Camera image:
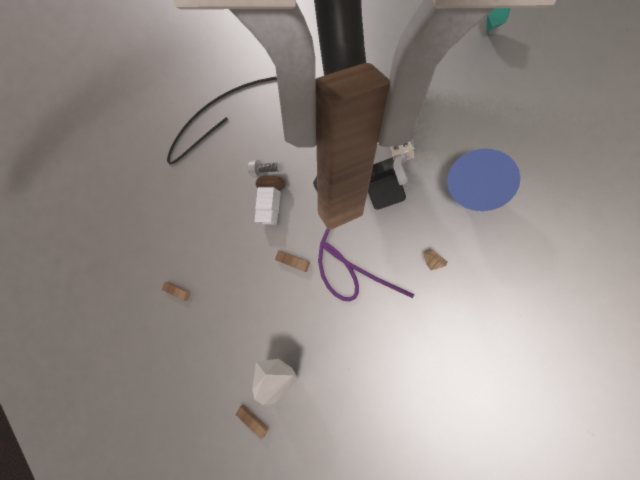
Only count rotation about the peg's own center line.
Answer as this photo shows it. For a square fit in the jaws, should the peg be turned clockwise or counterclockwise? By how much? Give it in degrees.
27.1° clockwise
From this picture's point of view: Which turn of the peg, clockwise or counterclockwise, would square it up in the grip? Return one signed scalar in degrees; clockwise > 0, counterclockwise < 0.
+27.1
